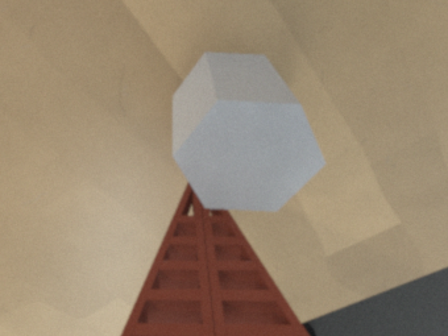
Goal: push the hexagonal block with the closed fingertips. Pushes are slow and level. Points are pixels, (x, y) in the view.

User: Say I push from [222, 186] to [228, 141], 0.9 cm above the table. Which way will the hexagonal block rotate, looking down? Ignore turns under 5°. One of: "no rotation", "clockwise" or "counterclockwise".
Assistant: no rotation
